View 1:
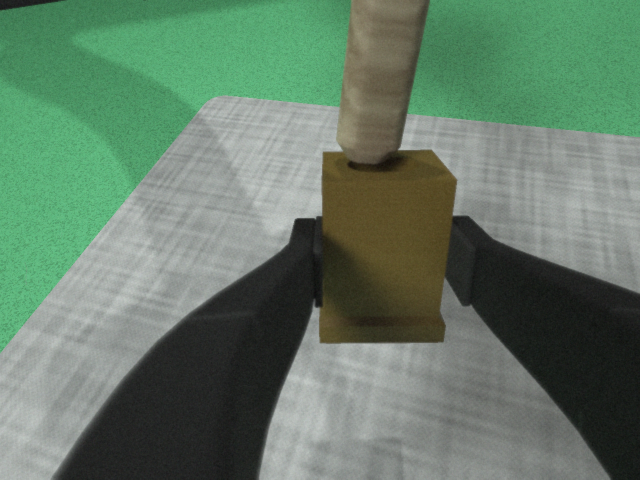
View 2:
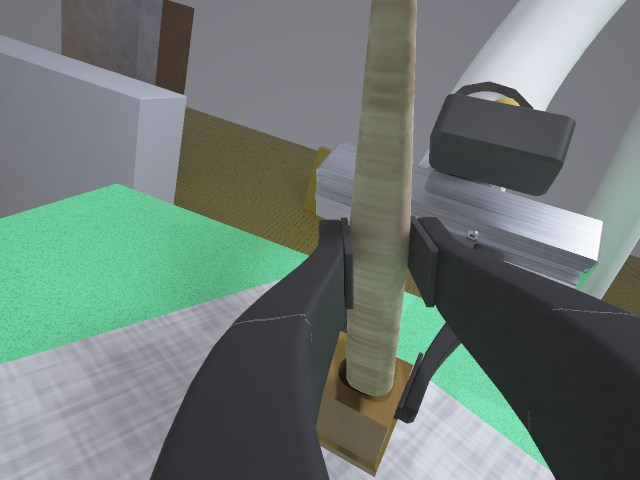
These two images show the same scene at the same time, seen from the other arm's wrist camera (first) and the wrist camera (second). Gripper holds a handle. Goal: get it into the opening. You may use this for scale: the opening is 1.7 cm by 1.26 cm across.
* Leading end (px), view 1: [365, 158]
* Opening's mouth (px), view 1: [382, 164]
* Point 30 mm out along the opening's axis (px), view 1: [388, 23]
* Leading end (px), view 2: [369, 385]
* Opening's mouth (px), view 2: [361, 374]
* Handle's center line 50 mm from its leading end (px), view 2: [376, 273]
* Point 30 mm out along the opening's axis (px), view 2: [371, 325]
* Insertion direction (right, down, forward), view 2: [-0.02, 0.71, 0.70]
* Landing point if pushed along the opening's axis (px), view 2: [368, 386]
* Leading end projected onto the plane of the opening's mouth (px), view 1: [365, 161]
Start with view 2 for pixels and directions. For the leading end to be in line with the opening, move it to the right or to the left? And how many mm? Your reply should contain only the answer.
Left, 3.1 mm
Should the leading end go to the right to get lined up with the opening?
No
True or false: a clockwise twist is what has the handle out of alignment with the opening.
False
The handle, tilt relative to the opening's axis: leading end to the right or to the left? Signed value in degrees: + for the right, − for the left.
5
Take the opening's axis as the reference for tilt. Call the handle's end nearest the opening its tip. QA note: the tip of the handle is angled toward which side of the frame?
Right
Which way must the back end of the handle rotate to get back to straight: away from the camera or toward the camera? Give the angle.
Toward the camera, 7°
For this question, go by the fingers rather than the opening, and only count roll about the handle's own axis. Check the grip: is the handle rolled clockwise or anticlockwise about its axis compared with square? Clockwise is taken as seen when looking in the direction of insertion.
Clockwise
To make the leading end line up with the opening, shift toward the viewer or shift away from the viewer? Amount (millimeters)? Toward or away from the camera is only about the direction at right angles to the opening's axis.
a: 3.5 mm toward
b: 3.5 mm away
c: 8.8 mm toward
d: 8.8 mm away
b
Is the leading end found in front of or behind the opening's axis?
In front
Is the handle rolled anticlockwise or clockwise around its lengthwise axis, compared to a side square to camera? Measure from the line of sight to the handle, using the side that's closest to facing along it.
Clockwise
